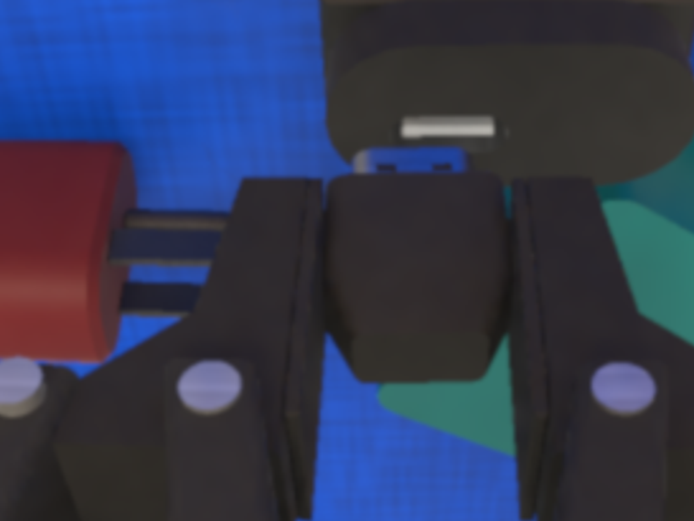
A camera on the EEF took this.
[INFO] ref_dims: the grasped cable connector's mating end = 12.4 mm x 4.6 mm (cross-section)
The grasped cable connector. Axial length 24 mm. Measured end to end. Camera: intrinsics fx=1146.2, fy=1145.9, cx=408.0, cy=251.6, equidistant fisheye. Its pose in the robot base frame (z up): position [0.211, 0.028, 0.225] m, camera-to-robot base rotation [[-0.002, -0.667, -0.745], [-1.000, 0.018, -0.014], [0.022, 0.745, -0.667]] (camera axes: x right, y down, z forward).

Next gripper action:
Move the grasped cable connector 3.9 mm to the right and 5.3 mm away from the viewer. Then push it straight in.

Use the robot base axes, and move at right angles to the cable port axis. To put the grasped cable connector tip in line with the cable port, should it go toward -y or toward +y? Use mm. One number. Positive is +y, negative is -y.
-4.2

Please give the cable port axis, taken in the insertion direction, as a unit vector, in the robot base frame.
[0.00, 0.00, -1.00]

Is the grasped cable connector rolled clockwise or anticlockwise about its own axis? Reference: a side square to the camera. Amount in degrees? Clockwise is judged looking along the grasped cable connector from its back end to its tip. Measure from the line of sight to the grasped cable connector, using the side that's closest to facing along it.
clockwise, 2°

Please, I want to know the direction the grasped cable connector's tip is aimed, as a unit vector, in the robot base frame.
[0.00, 0.00, -1.00]
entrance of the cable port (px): (448, 135)
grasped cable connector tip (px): (412, 163)
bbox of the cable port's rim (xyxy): [389, 116, 507, 153]
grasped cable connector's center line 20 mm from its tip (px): (418, 318)
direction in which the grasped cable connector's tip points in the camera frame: [-0.02, -0.74, 0.67]
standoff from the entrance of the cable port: 9.7 mm
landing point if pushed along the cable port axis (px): (410, 100)
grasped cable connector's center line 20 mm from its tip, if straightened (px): (418, 318)
